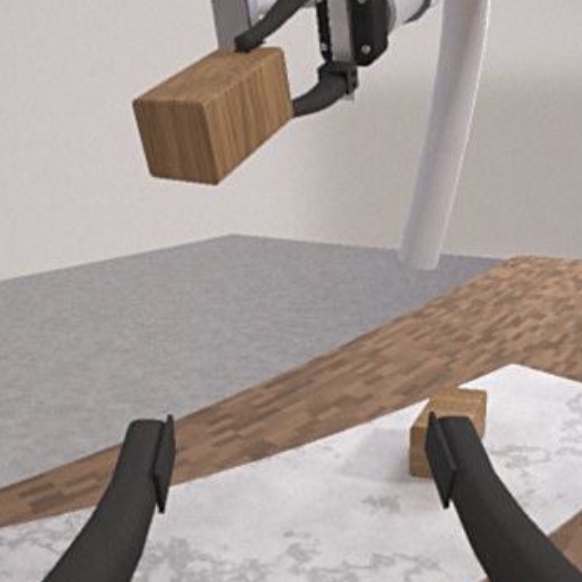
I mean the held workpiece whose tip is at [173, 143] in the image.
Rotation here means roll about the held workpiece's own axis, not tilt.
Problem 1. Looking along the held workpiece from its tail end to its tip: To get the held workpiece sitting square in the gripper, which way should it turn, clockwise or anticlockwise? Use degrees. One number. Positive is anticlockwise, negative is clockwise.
+2
